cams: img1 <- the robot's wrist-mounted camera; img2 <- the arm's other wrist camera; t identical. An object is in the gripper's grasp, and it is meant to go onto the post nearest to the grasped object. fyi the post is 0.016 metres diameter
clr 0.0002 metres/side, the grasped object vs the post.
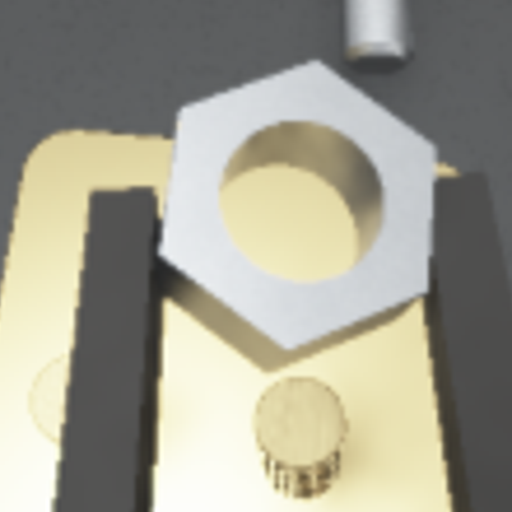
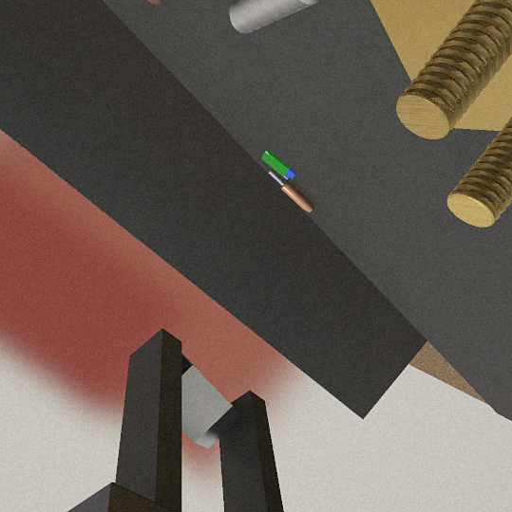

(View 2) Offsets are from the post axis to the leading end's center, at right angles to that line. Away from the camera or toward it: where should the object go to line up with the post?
Toward it
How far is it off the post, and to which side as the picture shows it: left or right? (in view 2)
2 mm to the left
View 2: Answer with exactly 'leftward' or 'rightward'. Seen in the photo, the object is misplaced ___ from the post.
leftward
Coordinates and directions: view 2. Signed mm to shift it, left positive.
-2 mm
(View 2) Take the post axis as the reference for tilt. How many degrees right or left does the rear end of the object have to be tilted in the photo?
8° right.
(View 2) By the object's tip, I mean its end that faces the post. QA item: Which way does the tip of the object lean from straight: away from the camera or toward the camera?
The tip leans 6° away from the camera.
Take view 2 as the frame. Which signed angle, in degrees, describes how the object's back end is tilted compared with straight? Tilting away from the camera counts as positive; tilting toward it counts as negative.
-6°
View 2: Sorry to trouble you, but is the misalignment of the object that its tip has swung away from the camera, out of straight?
Yes
